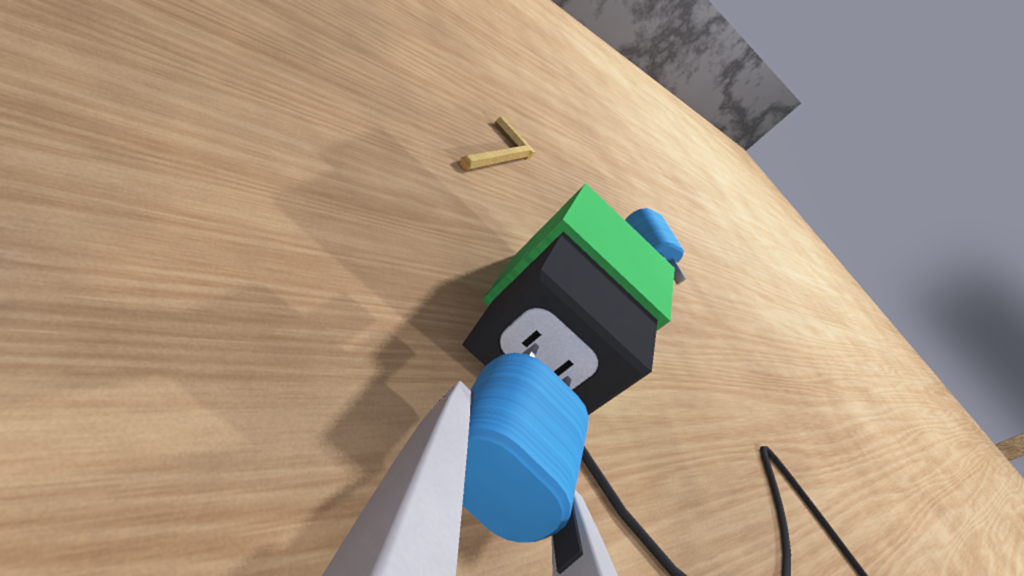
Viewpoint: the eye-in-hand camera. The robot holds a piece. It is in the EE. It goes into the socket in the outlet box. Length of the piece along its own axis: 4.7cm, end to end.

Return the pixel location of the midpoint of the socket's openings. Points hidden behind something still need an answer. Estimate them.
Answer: (547, 353)
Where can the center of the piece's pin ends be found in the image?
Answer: (545, 366)
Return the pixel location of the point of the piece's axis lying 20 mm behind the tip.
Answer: (529, 410)
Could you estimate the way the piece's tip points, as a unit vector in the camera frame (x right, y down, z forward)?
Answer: [0.25, -0.40, 0.88]
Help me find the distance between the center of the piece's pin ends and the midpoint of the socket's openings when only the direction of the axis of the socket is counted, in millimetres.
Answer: 8
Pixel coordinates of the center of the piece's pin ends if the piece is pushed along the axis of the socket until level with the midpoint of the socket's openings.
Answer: (552, 349)
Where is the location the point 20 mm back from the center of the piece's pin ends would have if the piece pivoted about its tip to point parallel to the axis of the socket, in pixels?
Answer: (526, 413)
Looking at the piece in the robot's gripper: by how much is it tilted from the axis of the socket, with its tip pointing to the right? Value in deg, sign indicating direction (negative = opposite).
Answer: -1
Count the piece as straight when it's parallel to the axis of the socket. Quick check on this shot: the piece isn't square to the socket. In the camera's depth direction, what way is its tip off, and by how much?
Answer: Away from the camera, 4°
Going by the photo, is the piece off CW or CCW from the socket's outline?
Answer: It's off 3° CW.
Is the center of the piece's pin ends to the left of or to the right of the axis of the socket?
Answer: right
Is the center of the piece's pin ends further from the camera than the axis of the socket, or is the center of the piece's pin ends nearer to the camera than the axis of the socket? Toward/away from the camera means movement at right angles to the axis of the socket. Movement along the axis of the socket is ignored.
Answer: nearer
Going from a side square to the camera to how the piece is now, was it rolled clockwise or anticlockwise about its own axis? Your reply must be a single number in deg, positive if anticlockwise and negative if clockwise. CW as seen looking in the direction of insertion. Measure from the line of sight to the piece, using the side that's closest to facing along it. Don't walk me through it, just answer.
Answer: -28
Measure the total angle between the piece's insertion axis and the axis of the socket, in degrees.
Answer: 4
